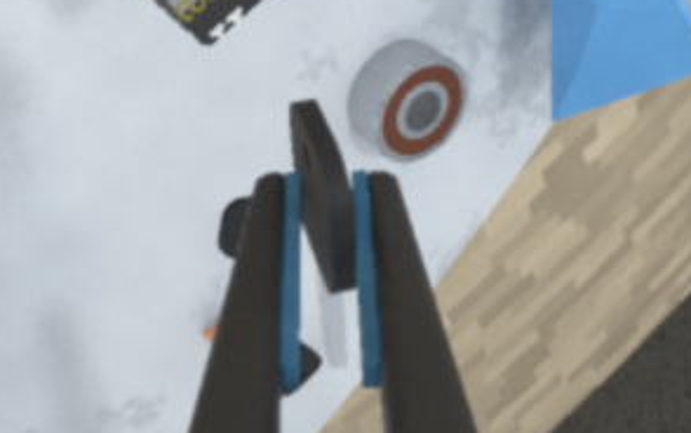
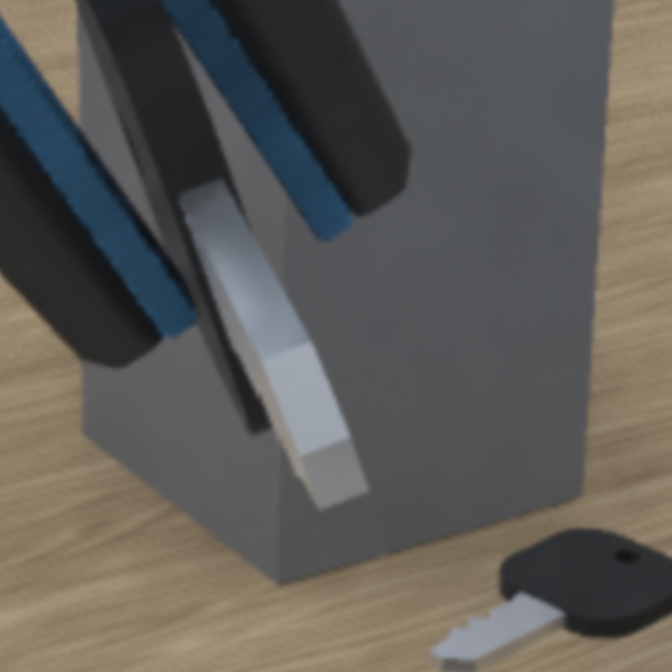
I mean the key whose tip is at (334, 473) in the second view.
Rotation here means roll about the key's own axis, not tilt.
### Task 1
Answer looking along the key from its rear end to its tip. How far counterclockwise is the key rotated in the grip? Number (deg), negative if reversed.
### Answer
13
